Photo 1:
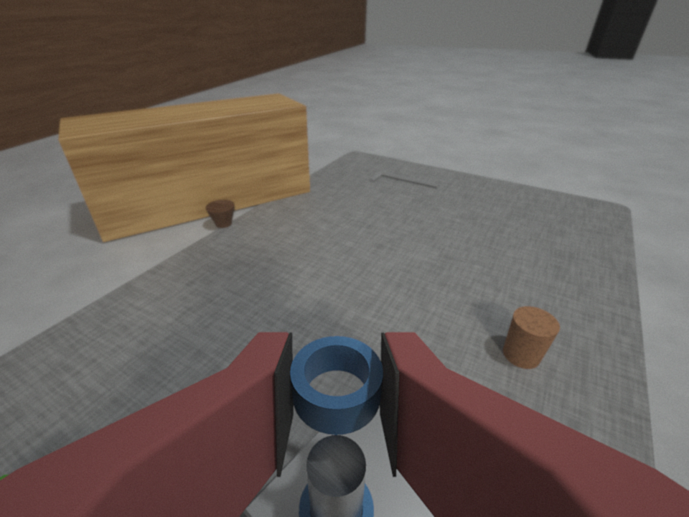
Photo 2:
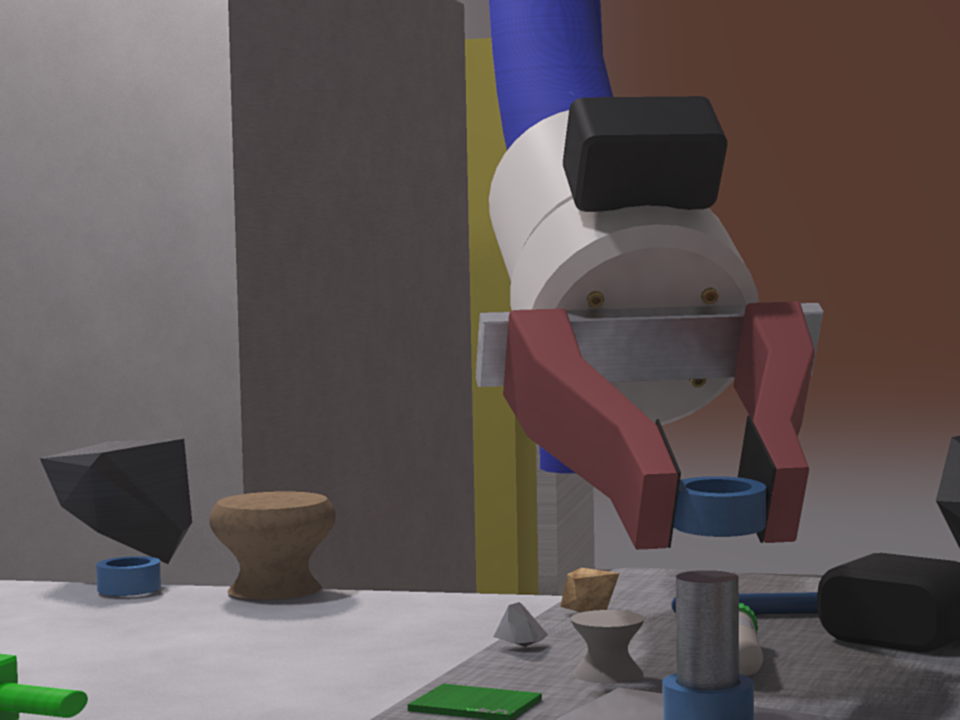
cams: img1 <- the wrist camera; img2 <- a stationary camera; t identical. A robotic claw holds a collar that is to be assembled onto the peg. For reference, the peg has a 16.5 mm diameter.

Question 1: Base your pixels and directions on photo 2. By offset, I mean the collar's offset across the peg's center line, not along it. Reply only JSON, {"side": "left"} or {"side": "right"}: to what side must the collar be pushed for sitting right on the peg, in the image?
{"side": "left"}

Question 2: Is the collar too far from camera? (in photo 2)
No

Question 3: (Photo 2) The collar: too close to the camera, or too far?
Too close

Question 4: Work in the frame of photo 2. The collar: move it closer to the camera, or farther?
Farther

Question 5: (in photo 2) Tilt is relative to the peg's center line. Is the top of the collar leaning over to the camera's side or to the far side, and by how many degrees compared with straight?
To the camera's side, 3 degrees.

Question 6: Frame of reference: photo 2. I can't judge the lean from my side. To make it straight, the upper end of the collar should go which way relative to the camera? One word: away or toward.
away
